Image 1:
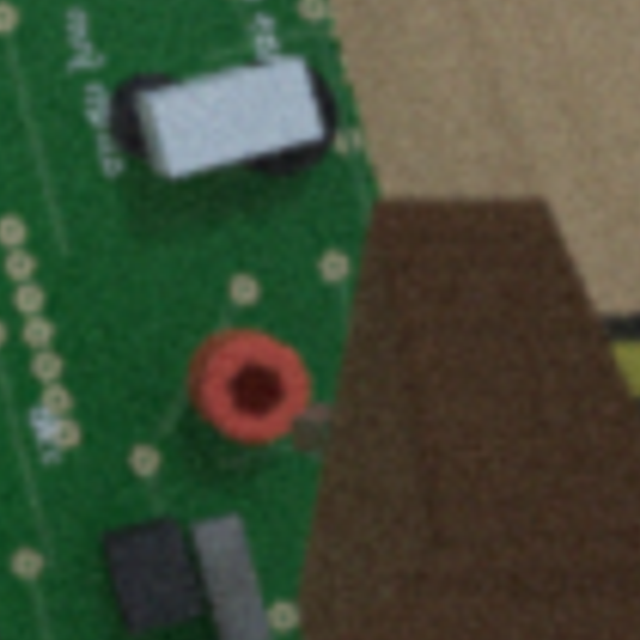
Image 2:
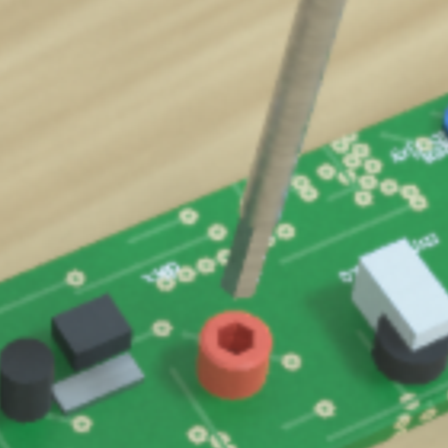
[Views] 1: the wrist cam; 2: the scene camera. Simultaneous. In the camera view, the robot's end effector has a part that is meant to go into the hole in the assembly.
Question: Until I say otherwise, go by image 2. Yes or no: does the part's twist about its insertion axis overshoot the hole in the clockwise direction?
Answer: Yes

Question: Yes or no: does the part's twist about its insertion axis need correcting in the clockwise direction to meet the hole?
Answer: No

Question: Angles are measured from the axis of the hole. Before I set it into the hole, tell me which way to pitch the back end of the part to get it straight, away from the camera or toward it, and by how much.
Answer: Toward the camera by 4°

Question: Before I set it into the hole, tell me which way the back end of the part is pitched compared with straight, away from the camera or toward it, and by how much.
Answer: Away from the camera by 4°

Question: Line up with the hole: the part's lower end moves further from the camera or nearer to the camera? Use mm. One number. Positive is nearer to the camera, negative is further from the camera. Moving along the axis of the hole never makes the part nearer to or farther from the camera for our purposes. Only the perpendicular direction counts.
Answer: -2

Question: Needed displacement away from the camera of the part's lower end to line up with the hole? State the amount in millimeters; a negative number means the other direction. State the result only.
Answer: 2

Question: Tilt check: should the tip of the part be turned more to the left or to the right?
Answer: right

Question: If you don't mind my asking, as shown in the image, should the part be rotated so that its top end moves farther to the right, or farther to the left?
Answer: Its top end should move 5° farther to the left.
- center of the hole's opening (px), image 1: (256, 390)
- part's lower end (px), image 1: (316, 432)
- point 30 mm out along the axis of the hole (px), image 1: (373, 462)
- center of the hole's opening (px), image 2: (236, 338)
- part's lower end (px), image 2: (238, 285)
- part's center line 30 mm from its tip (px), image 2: (307, 50)
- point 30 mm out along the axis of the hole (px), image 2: (267, 134)
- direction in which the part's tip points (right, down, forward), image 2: [-0.10, 0.56, 0.82]
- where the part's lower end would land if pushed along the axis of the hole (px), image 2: (228, 352)
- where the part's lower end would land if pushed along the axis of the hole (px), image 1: (277, 408)
